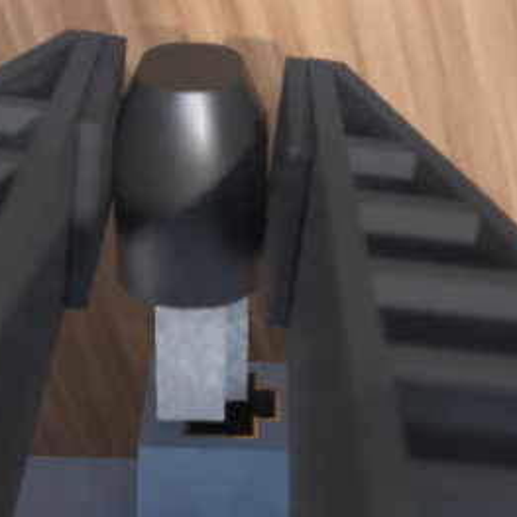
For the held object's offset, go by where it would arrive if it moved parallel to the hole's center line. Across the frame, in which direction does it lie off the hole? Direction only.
left
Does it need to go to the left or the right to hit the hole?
right
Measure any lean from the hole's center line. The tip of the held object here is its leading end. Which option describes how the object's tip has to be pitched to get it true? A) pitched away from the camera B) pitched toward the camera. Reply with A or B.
B
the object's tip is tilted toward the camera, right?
no
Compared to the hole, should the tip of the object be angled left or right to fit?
Left.
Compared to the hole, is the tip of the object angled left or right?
Right.
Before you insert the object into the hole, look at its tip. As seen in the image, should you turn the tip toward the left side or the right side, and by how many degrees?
The left side, 2 degrees
